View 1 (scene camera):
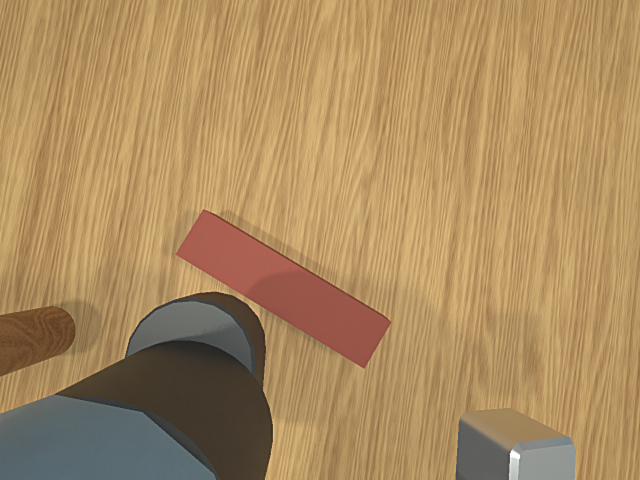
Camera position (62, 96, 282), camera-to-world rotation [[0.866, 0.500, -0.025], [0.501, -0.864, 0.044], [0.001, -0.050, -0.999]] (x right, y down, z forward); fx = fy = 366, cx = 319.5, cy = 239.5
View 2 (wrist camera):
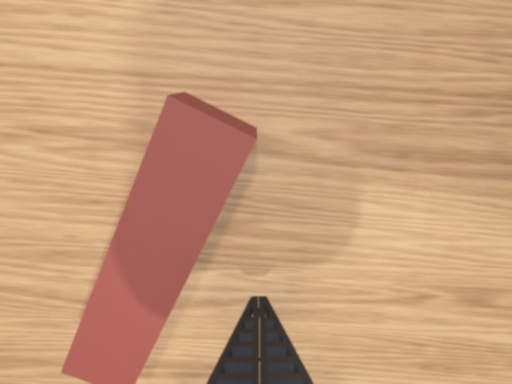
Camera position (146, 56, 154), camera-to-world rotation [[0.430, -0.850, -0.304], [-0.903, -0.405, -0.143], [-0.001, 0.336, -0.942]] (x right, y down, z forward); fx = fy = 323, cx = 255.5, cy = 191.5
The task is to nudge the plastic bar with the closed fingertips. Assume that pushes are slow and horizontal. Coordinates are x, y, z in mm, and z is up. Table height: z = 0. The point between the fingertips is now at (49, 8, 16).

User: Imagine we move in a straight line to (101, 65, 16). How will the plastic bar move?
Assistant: It slides, and turns counterclockwise by about 15° (seen from above).

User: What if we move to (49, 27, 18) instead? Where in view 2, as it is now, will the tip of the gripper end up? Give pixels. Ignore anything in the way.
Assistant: (225, 288)

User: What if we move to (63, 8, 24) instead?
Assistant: (271, 289)

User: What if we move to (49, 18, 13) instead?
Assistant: (241, 288)

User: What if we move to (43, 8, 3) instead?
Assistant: (253, 294)

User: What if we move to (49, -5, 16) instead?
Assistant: (281, 309)

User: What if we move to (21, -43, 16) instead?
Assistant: (319, 370)
